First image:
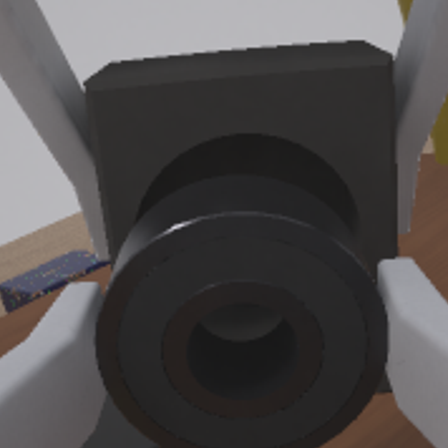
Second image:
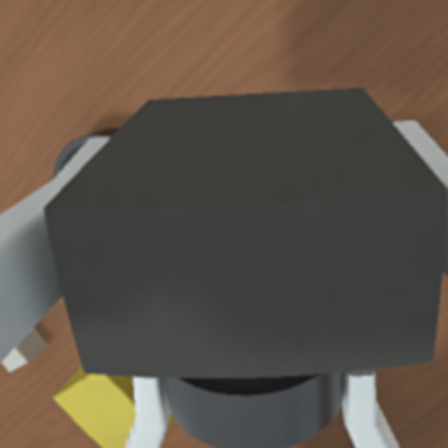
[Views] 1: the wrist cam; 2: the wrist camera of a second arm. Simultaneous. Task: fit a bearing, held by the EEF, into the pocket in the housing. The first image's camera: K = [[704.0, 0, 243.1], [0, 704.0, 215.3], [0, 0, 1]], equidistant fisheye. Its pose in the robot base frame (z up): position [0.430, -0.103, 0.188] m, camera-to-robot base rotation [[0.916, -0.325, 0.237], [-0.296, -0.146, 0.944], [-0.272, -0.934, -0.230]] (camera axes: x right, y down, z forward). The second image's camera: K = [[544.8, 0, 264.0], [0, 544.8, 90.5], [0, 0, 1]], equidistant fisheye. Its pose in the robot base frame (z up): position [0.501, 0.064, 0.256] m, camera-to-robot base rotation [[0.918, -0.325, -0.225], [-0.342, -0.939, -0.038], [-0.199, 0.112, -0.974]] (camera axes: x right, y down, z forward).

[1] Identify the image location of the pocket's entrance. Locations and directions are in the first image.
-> (248, 246)
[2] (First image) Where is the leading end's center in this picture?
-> (240, 298)
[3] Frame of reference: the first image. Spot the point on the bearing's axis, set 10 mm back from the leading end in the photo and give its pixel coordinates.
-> (241, 326)
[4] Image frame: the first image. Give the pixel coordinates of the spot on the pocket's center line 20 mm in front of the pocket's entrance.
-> (251, 291)
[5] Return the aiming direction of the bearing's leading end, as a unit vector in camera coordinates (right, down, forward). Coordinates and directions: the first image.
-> [-0.02, -0.33, 0.94]
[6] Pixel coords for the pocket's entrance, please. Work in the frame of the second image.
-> (254, 277)
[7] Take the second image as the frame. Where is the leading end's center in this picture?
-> (250, 332)
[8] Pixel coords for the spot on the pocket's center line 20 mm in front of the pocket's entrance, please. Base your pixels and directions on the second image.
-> (260, 349)
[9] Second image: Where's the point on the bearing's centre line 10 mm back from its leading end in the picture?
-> (253, 364)
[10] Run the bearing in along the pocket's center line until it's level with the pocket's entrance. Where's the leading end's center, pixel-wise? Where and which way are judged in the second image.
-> (245, 271)
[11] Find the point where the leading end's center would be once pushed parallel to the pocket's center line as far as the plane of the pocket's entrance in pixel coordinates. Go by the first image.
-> (238, 260)
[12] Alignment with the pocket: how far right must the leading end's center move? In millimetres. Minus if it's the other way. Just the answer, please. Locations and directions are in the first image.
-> 2.0
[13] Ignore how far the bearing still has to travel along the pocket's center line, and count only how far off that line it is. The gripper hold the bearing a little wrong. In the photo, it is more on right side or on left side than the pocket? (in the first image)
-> Left side
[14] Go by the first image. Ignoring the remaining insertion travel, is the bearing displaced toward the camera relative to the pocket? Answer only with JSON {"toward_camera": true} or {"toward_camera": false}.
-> {"toward_camera": false}
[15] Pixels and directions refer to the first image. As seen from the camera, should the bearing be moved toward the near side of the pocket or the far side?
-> near
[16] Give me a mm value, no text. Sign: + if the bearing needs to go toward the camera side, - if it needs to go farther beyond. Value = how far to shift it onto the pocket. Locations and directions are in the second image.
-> 2.8
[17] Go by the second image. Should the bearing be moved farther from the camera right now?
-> No
